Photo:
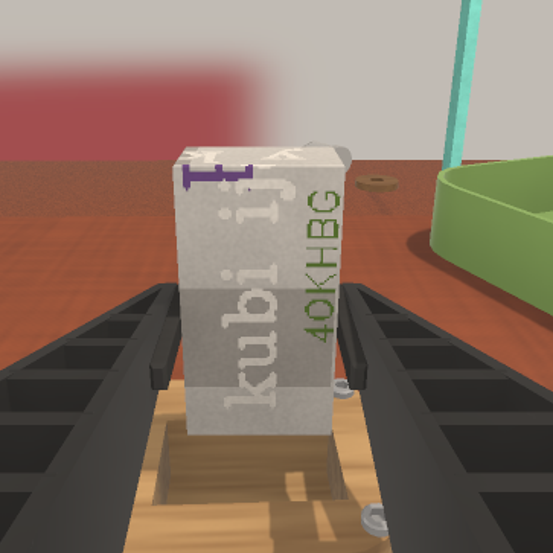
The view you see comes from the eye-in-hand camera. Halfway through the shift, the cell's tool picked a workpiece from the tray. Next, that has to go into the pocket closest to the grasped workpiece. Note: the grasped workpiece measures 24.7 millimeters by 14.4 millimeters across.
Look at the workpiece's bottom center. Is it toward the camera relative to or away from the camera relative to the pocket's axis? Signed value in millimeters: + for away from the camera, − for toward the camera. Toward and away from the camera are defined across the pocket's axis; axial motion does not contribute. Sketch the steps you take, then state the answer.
Bottom at (259, 410), pocket at (249, 456)
Gap along the axis ≈ 5.8 mm
Pushed straight in, it lands at (259, 436)
Its miss has a component of 19.8 px away from the camera
Scale that way ≈ 3.72 px/mm
Offset = 19.8 / 3.72 = 5.3 mm
Final answer: +5.3
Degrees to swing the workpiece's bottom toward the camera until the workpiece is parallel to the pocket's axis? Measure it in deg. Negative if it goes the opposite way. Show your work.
Bottom at (259, 410)
30 mm back along its center line: (259, 258)
If it were straight, that would be at (259, 259)
The difference has a component of 1.3 px away from the camera
At about 2.31 px/mm, that's 1.3 / 2.31 = 0.6 mm
Its top leans asin(0.6 / 30) = 1° that way, so its bottom points toward the camera
Final answer: -1
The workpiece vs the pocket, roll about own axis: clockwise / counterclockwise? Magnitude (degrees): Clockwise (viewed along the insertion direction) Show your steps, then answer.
Across its bottom, its midline runs from (192, 410) to (327, 410)
Matched to the pocket, that would run from (191, 412) to (326, 409)
So it's rolled about 2° clockwise
Final answer: Clockwise, 2°
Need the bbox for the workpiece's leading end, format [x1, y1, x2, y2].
[187, 388, 331, 436]
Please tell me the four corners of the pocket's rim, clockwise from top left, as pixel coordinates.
(166, 420), (329, 416), (348, 499), (151, 505)
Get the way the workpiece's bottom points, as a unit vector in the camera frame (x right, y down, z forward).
[0.00, 0.93, 0.36]
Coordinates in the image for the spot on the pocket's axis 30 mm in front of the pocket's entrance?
(248, 305)
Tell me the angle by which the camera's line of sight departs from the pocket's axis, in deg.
49°
